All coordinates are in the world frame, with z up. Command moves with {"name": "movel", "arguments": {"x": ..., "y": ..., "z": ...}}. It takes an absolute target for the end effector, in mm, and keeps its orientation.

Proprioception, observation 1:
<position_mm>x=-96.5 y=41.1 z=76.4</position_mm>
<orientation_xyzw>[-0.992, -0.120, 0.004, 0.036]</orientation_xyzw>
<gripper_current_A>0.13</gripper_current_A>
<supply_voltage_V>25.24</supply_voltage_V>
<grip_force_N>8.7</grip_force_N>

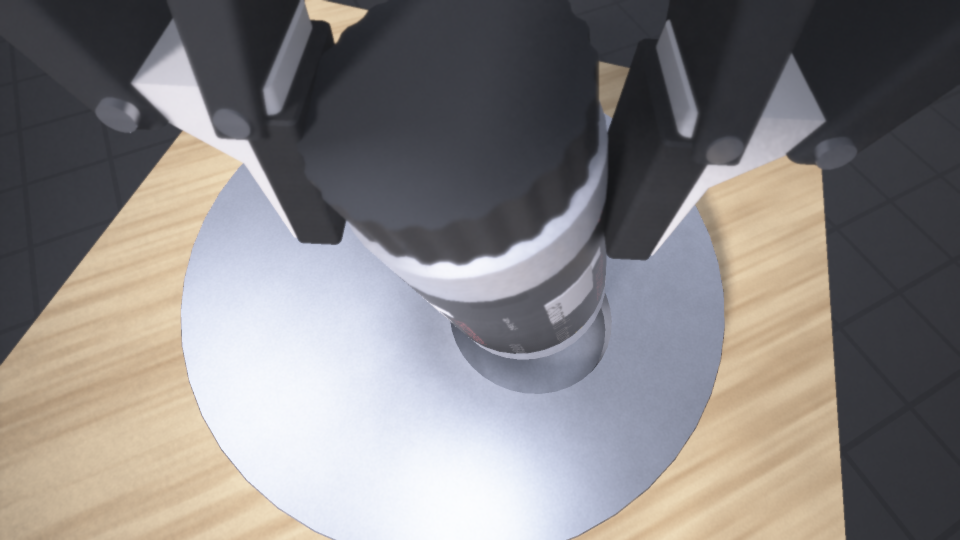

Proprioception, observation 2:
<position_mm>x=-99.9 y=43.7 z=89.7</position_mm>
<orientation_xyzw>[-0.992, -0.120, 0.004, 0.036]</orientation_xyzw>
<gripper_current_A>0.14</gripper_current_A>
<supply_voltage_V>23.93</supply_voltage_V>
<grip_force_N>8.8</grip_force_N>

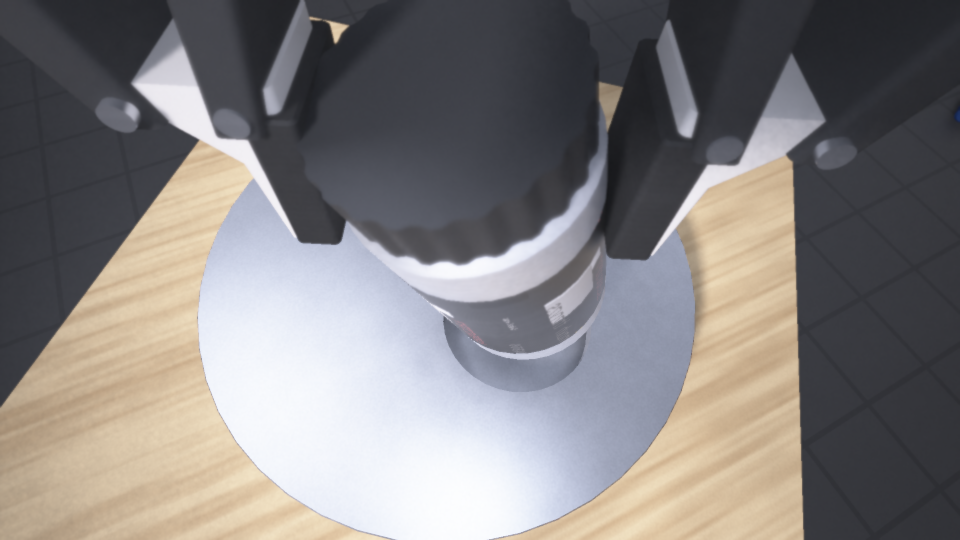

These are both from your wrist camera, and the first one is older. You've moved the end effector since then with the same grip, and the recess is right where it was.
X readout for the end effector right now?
-99.9
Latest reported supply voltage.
23.93 V
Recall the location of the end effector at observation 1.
x=-96.5 y=41.1 z=76.4
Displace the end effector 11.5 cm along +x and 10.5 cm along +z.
{"name": "movel", "arguments": {"x": 15.1, "y": 43.7, "z": 194.7}}
